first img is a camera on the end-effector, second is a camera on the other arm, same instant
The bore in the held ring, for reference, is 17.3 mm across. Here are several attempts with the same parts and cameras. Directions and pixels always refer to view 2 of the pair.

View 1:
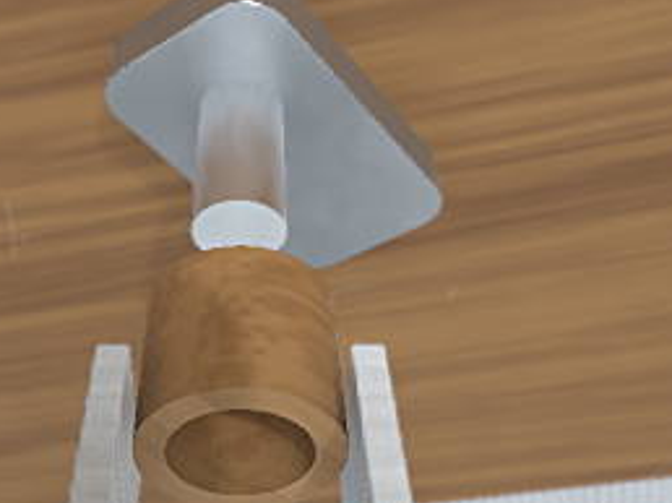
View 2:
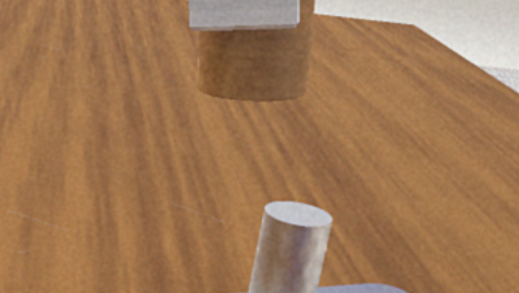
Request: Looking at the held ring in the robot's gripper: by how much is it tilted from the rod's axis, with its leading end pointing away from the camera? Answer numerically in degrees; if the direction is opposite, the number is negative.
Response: -1

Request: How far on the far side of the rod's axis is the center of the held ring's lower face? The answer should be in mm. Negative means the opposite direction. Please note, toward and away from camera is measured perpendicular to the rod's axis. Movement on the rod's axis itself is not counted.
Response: 1.4

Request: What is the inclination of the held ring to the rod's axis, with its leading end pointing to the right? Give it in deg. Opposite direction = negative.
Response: 6

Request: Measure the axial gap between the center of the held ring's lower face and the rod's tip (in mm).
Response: 26.7

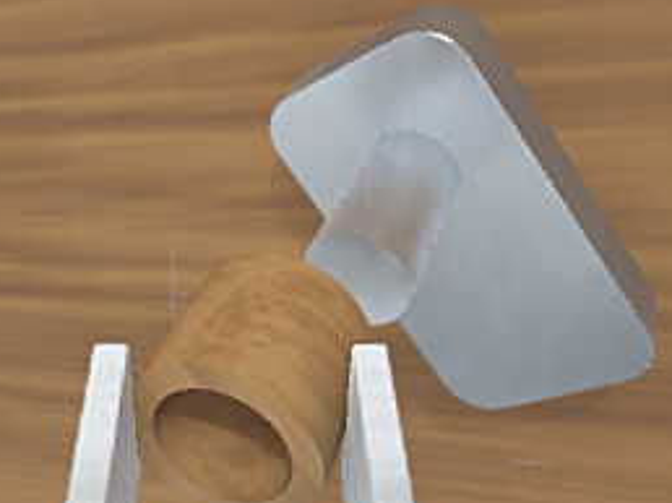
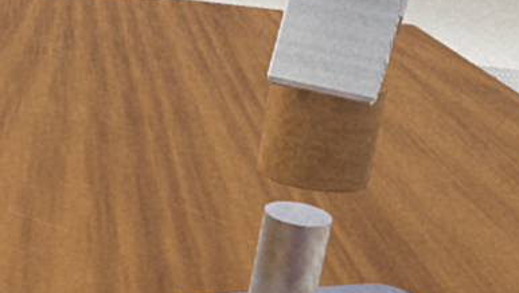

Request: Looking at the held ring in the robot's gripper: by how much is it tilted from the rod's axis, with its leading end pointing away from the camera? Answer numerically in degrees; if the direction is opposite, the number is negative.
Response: -2

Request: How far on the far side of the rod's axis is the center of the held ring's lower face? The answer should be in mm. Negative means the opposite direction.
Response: -6.3

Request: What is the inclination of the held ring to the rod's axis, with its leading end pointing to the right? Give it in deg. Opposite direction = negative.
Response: 2

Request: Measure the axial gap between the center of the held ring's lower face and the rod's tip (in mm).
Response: 11.4
